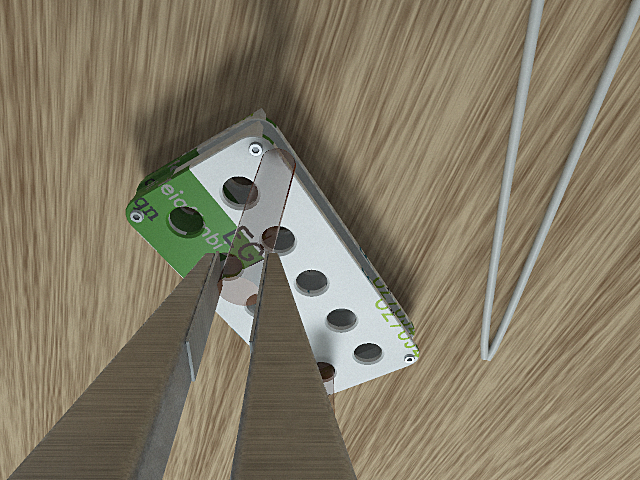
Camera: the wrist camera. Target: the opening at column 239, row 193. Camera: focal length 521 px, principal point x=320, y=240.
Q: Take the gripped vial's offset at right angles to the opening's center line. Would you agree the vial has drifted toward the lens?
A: Yes
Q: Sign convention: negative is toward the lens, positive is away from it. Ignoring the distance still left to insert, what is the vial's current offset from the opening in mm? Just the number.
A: -18.6
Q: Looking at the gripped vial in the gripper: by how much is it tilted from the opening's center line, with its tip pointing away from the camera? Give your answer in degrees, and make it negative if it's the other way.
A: -10.3
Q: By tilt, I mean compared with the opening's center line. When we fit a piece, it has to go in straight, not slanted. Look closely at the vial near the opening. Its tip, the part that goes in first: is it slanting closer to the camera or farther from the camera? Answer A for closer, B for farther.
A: A
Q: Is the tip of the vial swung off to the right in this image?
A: Yes.
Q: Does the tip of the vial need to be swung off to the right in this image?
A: No.
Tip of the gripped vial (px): x=279, y=161
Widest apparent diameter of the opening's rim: 37 px
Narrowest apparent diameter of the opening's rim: 30 px
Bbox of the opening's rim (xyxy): [221, 177, 257, 208]
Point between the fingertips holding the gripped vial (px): x=243, y=268
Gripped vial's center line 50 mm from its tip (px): x=244, y=275
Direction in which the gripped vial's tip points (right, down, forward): [0.13, -0.70, 0.70]
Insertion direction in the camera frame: [0.00, -0.59, 0.81]
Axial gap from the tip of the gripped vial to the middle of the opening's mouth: 5.5 mm
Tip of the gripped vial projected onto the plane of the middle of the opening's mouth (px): x=280, y=153
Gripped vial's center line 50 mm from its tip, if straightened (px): x=266, y=254
